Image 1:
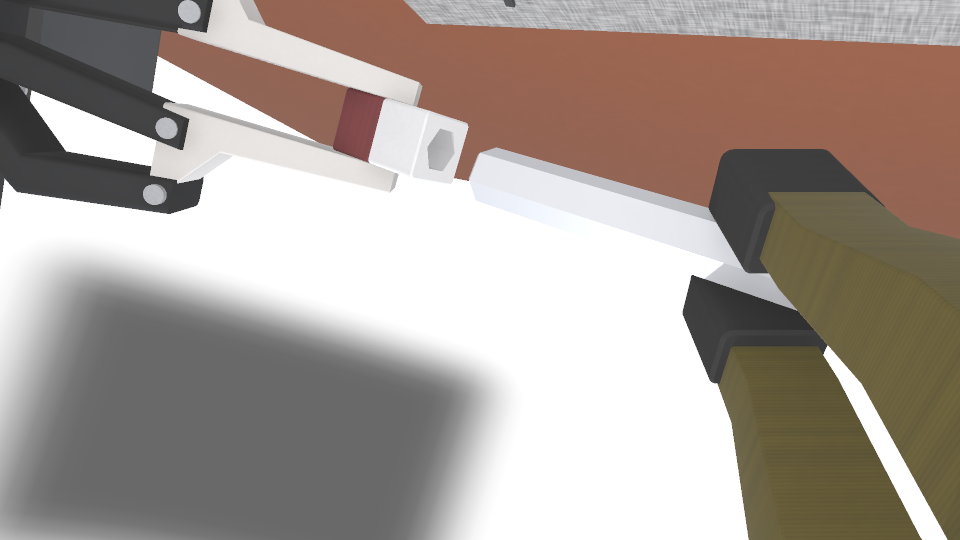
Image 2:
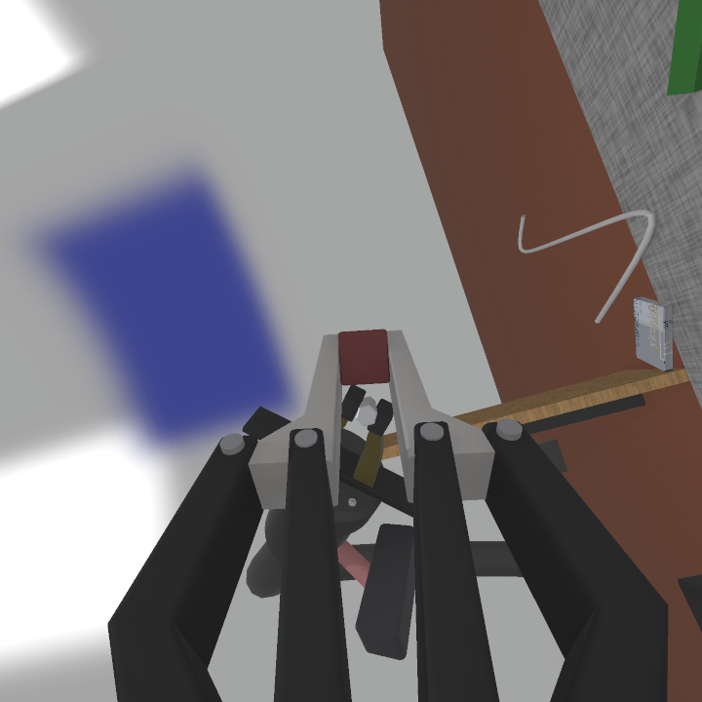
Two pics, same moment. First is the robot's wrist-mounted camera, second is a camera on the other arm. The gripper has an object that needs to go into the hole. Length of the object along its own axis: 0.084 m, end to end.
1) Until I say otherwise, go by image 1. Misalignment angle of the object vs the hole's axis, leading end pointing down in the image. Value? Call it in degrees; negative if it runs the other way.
1
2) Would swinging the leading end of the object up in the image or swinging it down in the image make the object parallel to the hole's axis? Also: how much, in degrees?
Up, 1°
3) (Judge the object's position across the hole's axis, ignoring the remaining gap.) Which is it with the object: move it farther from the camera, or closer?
Move it farther from the camera, 22.4 mm.
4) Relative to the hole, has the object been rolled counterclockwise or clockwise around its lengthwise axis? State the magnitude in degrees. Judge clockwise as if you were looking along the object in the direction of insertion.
Counterclockwise, 19°
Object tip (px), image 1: (483, 173)
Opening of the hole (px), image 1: (441, 150)
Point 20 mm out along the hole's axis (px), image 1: (515, 174)
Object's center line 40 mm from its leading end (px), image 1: (710, 244)
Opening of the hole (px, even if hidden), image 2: (364, 361)
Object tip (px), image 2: (366, 415)
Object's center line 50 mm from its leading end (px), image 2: (367, 406)
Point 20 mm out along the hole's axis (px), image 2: (364, 364)
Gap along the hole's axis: 26.4 mm
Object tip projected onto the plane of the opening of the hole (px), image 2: (366, 423)
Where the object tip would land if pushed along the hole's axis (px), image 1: (373, 135)
